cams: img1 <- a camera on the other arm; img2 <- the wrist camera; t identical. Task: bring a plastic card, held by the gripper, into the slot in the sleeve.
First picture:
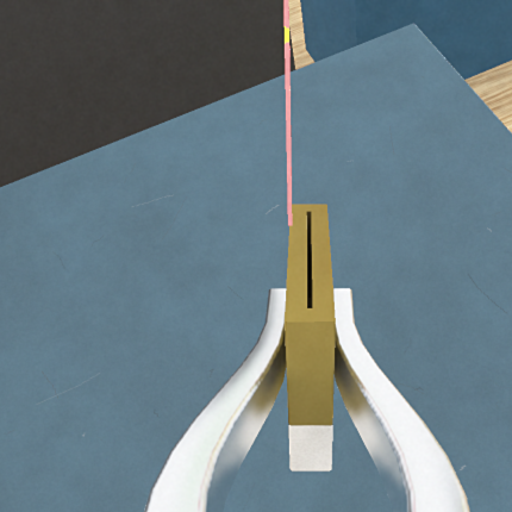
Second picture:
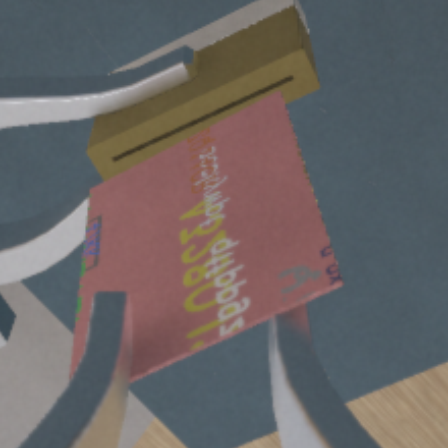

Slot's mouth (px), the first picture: (309, 252)
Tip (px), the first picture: (289, 185)
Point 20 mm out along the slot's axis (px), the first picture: (308, 187)
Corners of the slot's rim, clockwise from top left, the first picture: (306, 212), (311, 212), (312, 306), (307, 306)
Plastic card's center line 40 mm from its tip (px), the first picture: (287, 16)
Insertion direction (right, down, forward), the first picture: [0.01, 0.83, 0.55]
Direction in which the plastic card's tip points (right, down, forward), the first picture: [0.00, 0.87, 0.49]
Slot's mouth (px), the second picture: (199, 120)
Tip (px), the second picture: (183, 142)
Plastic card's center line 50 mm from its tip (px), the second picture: (191, 243)
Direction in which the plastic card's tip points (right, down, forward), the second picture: [-0.02, -0.54, 0.84]
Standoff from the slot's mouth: 21.3 mm
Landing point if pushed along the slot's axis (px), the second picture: (186, 107)
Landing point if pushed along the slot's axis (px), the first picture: (291, 255)
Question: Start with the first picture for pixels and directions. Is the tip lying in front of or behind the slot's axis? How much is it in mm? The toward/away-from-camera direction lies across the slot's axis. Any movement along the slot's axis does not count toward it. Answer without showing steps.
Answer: In front, 1.6 mm
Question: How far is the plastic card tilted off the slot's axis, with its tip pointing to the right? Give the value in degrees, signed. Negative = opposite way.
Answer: 0
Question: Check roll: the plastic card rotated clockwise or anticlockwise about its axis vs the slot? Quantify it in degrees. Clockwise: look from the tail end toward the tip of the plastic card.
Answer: Anticlockwise, 2 degrees
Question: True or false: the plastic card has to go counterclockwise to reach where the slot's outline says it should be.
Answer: False.
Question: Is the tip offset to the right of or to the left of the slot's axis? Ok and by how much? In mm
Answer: Left, 5.0 mm
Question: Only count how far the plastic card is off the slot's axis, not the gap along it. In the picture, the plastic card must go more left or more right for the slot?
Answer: More right
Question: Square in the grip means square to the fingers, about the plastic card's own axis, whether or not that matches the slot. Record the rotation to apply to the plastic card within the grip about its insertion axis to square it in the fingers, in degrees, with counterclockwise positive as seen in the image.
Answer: -28°
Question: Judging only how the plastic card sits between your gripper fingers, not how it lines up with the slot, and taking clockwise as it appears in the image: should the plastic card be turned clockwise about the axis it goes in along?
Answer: Yes
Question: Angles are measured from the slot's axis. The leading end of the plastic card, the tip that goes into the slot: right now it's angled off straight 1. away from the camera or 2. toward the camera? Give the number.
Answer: 2
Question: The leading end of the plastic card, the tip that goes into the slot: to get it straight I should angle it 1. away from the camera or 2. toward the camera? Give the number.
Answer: 1
